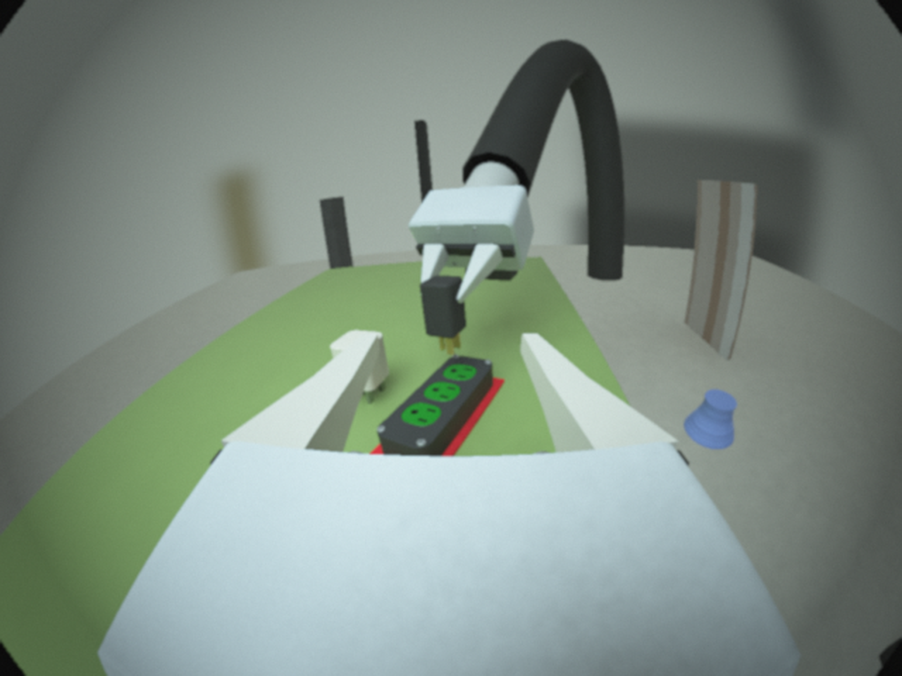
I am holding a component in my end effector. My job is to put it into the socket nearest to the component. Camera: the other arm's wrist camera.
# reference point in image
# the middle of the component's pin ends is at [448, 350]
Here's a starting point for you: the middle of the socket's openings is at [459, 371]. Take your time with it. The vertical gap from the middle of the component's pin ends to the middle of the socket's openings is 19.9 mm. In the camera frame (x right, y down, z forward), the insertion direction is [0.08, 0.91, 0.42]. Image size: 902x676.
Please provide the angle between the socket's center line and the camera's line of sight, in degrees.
60
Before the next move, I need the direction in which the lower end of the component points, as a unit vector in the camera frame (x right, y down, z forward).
[0.10, 0.91, 0.41]
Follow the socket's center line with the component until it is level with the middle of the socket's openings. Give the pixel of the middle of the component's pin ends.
[450, 370]
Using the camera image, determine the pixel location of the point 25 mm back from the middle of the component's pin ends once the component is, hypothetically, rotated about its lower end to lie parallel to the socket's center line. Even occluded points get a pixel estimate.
[446, 323]
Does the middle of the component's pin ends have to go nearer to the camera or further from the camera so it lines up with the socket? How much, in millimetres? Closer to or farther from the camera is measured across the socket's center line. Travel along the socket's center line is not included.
Unclear from this view: probably between 6.0 mm nearer and 5.0 mm further. A closer look or another angle would help.
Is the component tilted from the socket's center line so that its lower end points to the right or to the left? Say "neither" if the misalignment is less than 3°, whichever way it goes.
neither
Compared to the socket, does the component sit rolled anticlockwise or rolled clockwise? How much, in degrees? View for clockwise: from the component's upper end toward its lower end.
Unclear from this view: probably between 14° clockwise and 20° anticlockwise. I'd look again from closer, or from another side.
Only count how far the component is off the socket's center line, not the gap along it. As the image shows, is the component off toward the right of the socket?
No
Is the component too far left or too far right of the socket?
left
